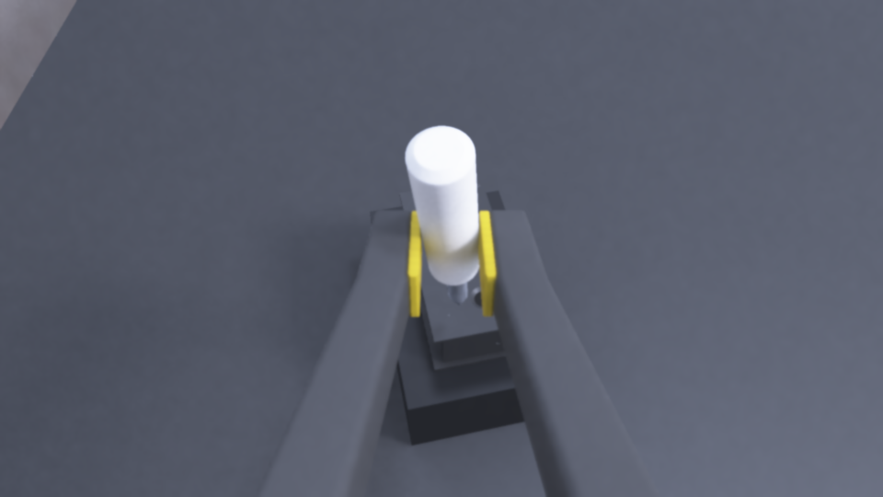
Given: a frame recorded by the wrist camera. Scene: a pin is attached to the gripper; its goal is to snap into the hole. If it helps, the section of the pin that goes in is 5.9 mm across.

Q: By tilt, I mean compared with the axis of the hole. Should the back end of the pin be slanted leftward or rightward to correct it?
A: It should be slanted rightward.
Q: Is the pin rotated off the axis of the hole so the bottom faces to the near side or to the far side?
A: Far side
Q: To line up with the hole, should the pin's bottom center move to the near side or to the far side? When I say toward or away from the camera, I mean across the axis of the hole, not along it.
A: Far side
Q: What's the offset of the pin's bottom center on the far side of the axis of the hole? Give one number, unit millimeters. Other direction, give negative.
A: -11.5
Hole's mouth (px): x=483, y=297
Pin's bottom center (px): x=459, y=304
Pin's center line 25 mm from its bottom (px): x=455, y=271
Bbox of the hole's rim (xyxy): [474, 290, 492, 305]
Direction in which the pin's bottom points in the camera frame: [0.08, 0.45, 0.89]
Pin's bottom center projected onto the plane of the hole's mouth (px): x=458, y=325
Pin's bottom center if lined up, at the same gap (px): x=485, y=275
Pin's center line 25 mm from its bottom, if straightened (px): x=461, y=258
